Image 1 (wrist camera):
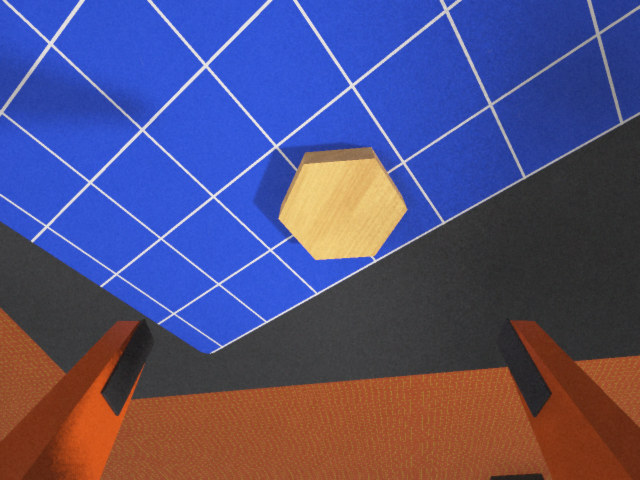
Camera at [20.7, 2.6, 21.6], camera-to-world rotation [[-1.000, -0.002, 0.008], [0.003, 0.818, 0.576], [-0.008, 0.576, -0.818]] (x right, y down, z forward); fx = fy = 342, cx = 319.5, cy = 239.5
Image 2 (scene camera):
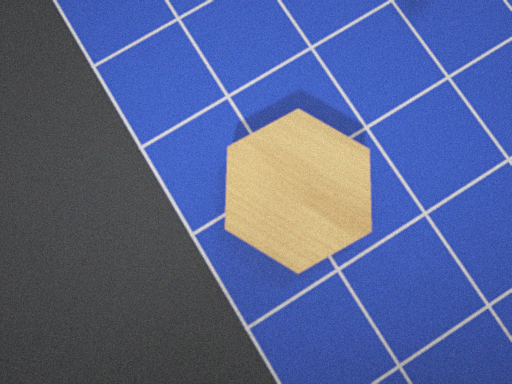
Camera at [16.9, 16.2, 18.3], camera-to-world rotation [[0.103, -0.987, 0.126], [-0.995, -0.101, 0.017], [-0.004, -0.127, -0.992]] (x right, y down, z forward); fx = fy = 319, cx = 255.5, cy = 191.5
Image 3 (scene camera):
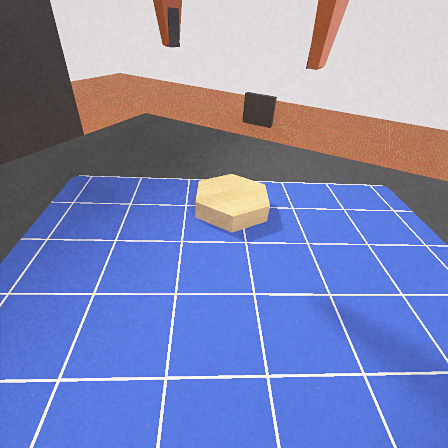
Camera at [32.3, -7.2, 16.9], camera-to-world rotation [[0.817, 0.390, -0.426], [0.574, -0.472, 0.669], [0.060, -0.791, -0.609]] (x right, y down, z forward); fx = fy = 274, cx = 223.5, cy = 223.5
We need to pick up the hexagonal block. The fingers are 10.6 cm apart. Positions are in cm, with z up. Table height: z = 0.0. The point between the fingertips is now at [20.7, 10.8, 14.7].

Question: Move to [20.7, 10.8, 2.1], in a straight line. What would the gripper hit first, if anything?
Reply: Nothing

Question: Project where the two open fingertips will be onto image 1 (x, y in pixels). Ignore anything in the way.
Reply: [236, 165] and [411, 164]

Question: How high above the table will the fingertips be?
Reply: 2.1 cm
